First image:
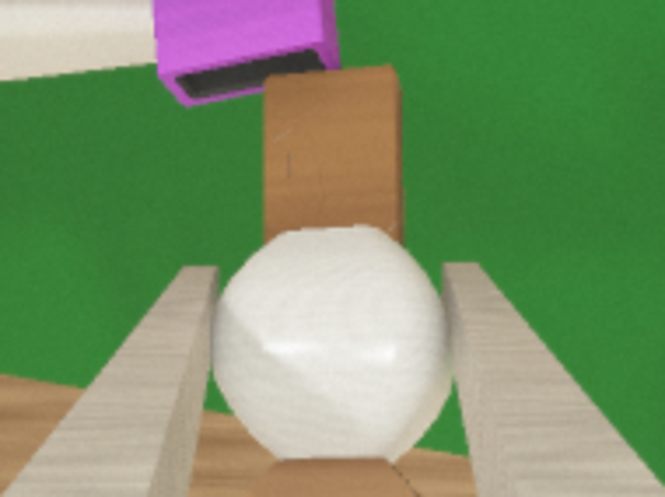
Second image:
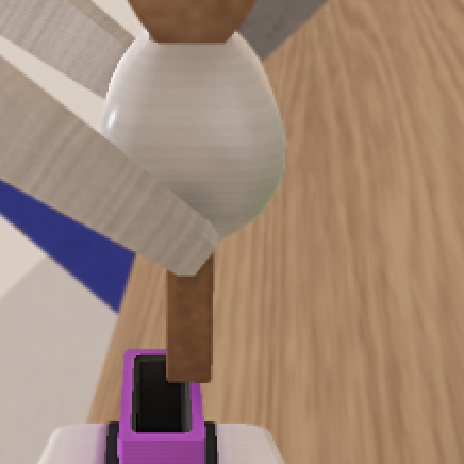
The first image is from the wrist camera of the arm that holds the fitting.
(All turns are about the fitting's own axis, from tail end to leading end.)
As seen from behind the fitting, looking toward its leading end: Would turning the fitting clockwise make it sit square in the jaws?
yes

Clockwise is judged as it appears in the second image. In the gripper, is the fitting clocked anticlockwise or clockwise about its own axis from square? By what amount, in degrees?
anticlockwise, 10 deg
